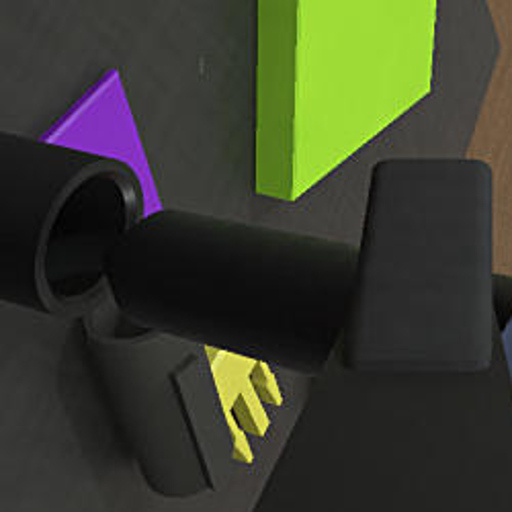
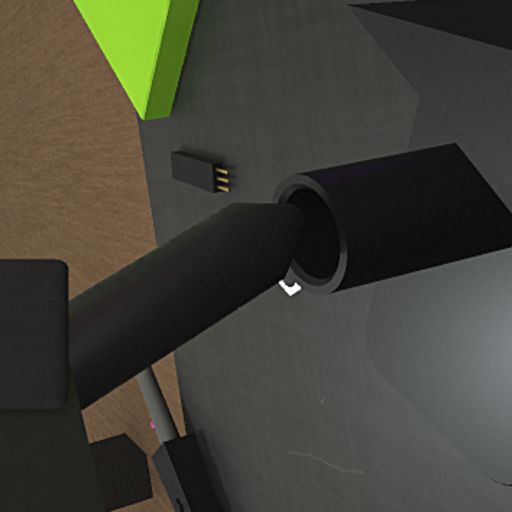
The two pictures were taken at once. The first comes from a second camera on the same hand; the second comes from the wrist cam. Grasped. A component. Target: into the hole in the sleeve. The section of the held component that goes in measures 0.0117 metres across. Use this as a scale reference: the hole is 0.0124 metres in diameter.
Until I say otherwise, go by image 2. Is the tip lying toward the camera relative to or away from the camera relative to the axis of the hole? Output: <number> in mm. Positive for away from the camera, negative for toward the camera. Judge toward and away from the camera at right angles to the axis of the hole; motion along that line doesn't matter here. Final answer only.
-1
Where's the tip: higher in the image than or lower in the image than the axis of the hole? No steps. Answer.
Higher
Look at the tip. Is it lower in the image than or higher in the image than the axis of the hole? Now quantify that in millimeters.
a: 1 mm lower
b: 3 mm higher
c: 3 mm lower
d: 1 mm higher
b
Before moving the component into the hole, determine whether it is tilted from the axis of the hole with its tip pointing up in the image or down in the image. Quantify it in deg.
Up, 17°
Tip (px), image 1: (116, 256)
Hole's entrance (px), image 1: (93, 237)
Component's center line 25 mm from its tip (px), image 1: (294, 300)
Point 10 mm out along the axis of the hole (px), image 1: (177, 260)
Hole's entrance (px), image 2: (305, 234)
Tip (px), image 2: (296, 216)
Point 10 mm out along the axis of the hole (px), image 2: (239, 249)
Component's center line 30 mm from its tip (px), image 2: (107, 334)
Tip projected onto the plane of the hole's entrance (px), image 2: (306, 214)
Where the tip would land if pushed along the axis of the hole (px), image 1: (104, 253)
